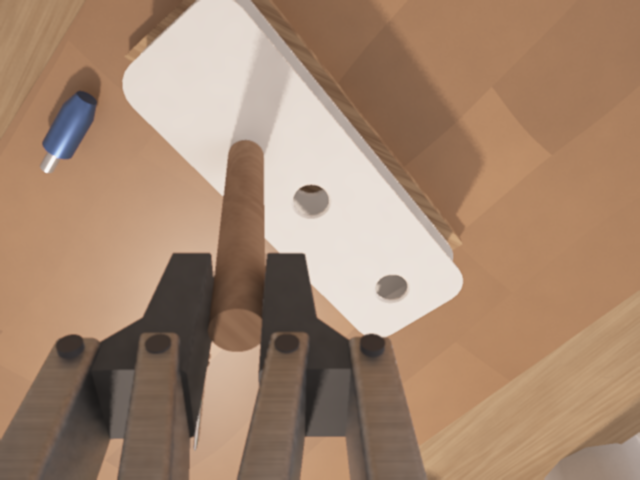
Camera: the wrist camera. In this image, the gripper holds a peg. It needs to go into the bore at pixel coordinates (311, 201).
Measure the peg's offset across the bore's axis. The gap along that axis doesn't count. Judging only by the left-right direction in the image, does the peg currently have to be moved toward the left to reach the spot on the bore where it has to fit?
No
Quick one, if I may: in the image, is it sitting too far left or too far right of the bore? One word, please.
left
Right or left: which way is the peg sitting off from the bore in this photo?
left
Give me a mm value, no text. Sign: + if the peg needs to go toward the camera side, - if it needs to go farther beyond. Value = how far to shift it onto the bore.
-15
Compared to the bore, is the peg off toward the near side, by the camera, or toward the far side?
Toward the near side, 15 mm.
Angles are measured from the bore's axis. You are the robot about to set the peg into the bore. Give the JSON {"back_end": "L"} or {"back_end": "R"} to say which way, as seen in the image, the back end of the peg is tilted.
{"back_end": "R"}
